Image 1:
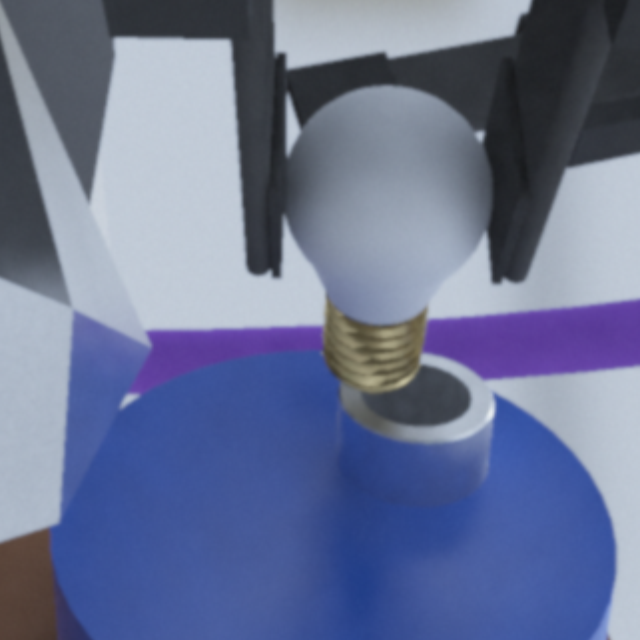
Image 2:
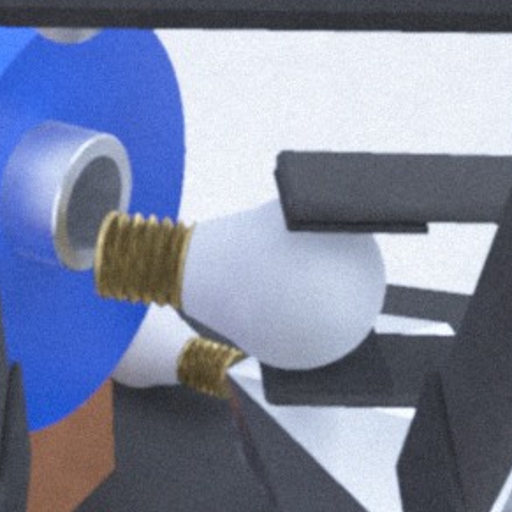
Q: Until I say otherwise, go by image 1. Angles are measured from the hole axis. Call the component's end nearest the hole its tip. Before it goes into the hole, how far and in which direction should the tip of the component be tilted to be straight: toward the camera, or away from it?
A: 17° toward the camera
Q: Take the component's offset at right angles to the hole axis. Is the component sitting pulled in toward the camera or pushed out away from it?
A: Pushed out away from the camera, 3 mm.
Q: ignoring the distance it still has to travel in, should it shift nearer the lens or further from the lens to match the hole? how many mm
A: nearer the lens, 3 mm
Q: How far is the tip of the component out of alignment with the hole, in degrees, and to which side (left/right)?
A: 2 degrees, left
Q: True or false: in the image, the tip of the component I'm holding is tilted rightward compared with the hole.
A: False
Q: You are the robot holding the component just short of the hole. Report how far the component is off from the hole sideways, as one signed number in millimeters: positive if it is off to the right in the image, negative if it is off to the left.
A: -8 mm
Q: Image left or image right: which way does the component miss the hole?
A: Image left
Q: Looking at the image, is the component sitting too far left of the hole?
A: Yes
